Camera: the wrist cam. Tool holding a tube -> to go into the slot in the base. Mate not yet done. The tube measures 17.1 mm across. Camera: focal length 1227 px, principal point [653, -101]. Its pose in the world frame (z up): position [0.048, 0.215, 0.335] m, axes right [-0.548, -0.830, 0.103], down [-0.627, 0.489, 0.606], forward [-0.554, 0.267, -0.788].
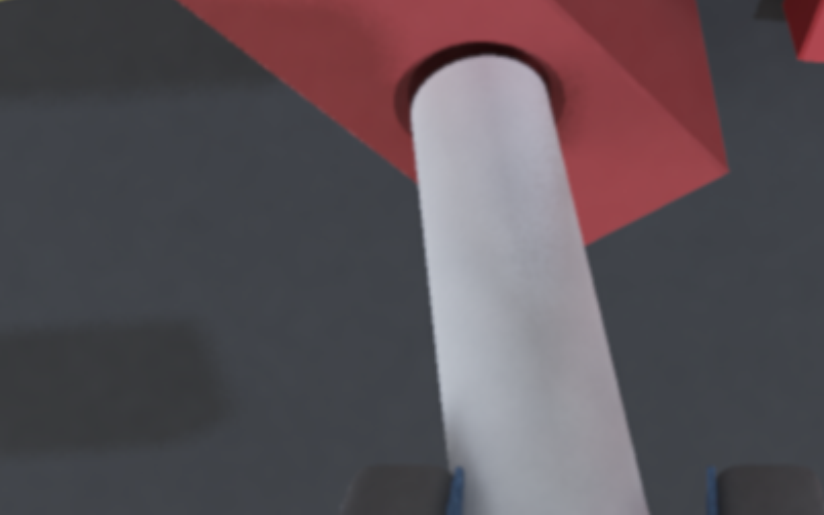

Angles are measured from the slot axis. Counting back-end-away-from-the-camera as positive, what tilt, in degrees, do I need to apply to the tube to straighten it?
5 degrees

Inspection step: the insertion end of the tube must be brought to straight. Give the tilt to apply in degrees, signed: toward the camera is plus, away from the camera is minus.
5°

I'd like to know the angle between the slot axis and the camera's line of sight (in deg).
47°

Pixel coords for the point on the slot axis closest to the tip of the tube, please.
[480, 110]

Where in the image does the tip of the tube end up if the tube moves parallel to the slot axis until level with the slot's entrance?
[479, 96]

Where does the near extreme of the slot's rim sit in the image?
[480, 50]

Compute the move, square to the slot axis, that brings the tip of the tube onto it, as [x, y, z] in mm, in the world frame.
[-0.9, 0.6, 0.0]

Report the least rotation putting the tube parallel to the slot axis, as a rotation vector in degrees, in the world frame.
[-8, 1, 0]

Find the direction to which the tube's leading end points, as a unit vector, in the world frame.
[0.01, 0.15, -0.99]

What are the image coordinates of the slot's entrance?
[480, 102]

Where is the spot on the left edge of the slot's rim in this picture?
[407, 103]

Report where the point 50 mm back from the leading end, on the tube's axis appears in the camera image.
[541, 461]

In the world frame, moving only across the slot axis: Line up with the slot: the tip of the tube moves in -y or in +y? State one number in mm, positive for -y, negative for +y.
-1

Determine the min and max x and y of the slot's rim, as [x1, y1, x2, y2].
[407, 50, 552, 150]

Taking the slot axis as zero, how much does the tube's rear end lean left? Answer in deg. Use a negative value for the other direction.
-7

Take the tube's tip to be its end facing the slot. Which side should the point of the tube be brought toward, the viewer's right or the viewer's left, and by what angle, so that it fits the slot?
The viewer's right, 7°

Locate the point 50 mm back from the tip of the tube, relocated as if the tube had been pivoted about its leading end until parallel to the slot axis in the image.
[474, 492]

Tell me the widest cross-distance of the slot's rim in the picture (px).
145 px

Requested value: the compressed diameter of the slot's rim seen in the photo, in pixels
100 px

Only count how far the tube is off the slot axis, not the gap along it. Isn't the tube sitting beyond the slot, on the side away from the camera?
No

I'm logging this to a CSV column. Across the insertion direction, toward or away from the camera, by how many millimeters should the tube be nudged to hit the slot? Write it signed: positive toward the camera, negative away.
-1

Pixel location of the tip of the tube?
[479, 103]
